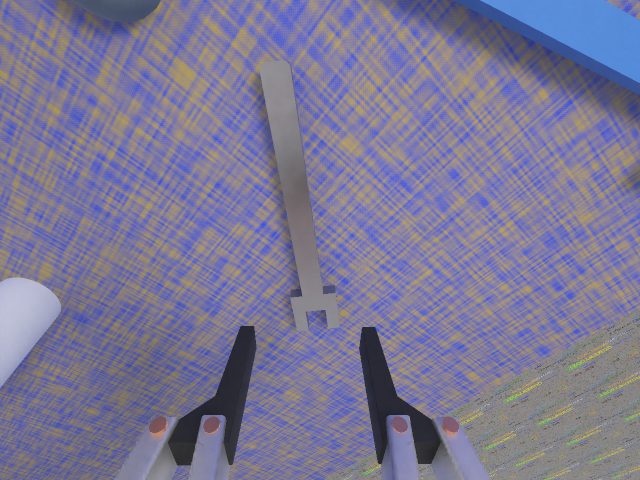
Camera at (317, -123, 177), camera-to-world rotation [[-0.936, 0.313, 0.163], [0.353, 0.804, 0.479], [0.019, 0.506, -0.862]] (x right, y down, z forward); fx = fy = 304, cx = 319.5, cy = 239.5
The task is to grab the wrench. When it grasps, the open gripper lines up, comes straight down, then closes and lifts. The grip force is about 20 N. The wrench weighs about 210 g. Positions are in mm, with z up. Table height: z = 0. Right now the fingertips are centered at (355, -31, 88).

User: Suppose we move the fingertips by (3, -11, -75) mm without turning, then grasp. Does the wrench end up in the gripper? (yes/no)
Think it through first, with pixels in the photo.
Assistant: Open fingertips: (263, 231) and (335, 232)
Their height above the table: 13 mm
Way in: clear.
Between the pads: nothing. They close 4 mm short of it.
Answer: no

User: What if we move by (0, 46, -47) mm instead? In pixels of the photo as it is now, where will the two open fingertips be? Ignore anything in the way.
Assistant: (301, 326) and (371, 326)

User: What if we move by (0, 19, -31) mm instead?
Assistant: (281, 315) and (363, 316)

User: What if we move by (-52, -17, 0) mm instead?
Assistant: (363, 269) and (482, 271)

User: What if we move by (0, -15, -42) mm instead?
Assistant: (255, 255) and (341, 256)

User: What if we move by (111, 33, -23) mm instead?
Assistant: (119, 391) and (194, 392)

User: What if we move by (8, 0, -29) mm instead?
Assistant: (250, 296) and (337, 297)

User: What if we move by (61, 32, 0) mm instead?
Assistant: (174, 411) and (263, 411)

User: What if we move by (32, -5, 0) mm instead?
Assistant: (181, 349) and (285, 350)
